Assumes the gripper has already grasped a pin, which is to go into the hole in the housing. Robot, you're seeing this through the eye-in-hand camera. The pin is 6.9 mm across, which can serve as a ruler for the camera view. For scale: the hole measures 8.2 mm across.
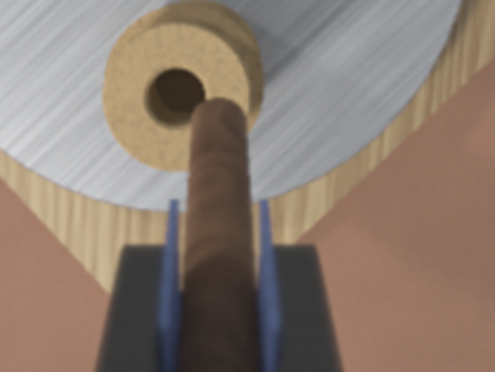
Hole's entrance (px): (176, 97)
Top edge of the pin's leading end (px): (219, 97)
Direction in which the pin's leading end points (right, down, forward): [0.00, -0.31, 0.95]
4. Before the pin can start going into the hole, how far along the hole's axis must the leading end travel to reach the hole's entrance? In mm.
Hard to tell from nearly end-on: about 7 to 21 mm. A look from the side would settle it.
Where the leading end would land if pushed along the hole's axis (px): (222, 107)
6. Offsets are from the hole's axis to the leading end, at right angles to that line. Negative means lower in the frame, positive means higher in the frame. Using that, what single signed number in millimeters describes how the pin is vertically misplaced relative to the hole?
-1.4 mm
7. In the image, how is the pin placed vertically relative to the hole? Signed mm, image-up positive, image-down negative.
-1.4 mm
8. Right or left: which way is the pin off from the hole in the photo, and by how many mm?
Right, 6.3 mm
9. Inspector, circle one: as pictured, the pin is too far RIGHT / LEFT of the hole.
Right
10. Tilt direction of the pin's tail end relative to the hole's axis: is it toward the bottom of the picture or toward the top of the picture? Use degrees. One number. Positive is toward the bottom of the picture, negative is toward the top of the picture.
18
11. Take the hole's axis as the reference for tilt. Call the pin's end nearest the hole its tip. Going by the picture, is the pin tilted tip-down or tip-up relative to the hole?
tip-up
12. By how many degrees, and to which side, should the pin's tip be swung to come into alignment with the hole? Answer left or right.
2 degrees, right
